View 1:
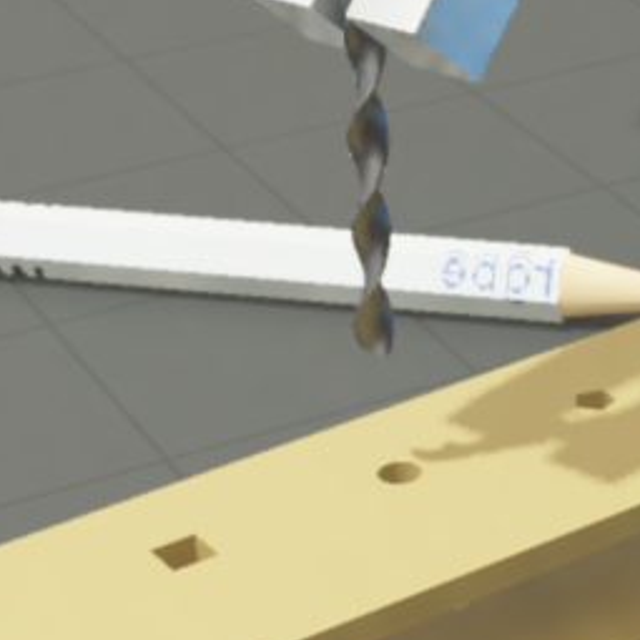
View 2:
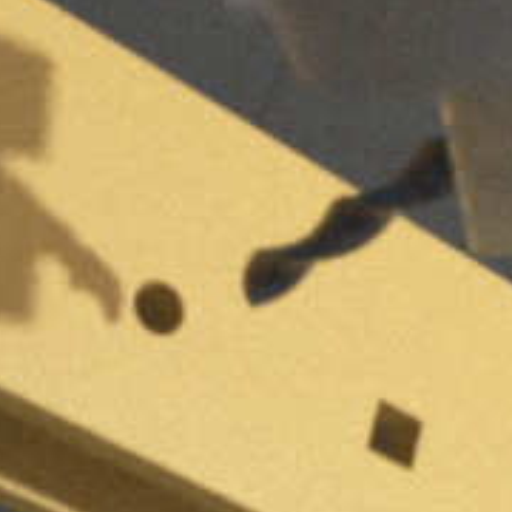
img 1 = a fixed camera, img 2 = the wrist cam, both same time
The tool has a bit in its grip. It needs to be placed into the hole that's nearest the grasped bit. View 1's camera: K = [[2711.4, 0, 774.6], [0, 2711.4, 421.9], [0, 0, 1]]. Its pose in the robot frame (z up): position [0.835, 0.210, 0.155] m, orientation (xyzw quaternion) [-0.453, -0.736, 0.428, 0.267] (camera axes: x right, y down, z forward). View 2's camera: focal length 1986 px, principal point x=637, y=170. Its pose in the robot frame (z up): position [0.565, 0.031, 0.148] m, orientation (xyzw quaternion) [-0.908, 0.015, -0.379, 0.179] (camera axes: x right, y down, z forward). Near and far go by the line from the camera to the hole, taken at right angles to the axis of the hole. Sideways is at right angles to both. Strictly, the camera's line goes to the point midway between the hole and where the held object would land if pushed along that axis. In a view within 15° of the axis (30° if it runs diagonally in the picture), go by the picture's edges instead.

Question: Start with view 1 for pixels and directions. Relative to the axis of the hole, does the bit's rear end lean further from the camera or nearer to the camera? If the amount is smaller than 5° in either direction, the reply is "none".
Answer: none
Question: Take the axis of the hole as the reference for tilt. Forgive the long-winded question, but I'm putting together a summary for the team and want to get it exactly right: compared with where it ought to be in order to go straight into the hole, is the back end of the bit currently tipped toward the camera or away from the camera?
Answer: Toward
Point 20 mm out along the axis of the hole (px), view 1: x=386, y=290
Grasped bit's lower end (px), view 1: x=374, y=348
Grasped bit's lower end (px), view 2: x=252, y=283
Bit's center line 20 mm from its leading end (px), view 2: x=420, y=178
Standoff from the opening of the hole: 13.2 mm
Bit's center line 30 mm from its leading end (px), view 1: x=365, y=59
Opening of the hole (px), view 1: x=399, y=472
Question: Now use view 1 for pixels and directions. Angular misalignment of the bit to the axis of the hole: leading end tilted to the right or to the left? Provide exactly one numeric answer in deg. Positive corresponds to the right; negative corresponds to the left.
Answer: -2
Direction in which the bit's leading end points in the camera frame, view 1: [-0.05, 0.86, 0.52]
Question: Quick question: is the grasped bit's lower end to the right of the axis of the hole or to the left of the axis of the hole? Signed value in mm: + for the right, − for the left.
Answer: -1.5
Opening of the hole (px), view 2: x=159, y=307
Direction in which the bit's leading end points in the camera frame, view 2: [-0.68, 0.38, 0.63]
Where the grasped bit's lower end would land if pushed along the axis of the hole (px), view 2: x=157, y=334
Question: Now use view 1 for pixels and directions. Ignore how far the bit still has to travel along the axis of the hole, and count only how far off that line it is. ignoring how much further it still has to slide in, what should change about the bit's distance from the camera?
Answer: make it closer
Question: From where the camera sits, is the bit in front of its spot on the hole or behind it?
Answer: behind
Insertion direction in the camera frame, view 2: [-0.68, 0.34, 0.65]
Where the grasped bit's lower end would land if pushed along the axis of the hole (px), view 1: x=383, y=465
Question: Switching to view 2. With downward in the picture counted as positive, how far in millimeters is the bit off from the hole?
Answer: +1.7 mm
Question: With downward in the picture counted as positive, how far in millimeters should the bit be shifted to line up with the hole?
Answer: -1.7 mm
